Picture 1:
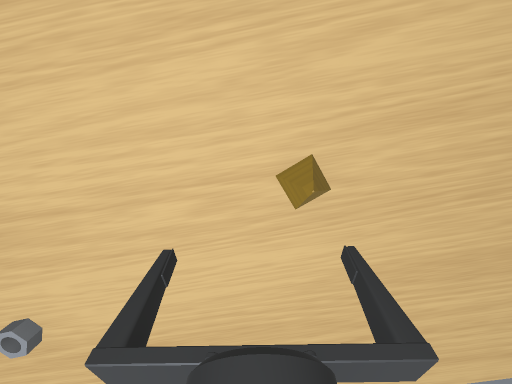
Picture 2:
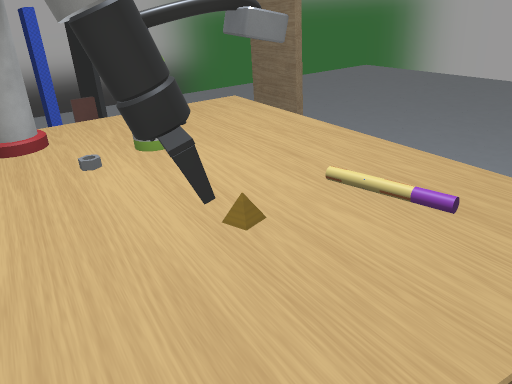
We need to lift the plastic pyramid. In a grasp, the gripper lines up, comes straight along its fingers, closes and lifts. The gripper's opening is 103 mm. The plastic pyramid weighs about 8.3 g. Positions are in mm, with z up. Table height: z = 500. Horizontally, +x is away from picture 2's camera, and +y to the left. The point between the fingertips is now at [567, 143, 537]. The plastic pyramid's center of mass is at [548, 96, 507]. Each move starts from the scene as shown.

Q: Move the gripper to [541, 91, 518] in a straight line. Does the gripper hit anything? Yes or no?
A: No

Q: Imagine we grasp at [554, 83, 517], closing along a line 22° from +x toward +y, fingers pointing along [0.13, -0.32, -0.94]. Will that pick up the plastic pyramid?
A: No
